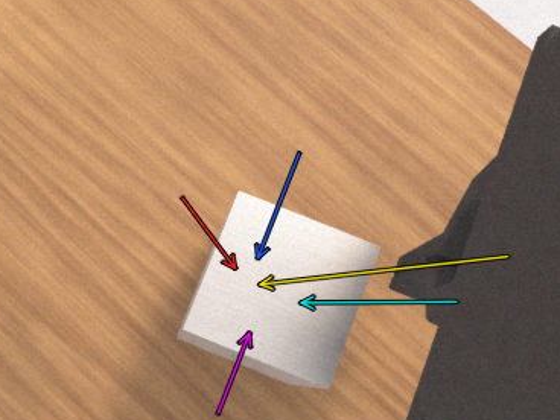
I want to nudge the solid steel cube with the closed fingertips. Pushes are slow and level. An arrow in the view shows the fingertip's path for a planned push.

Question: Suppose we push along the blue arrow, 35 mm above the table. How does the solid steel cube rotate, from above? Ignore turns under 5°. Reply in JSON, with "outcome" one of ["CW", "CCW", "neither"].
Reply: {"outcome": "CCW"}

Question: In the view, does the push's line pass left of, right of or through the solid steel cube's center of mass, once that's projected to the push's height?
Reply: Left of it

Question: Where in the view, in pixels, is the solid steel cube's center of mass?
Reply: (266, 297)
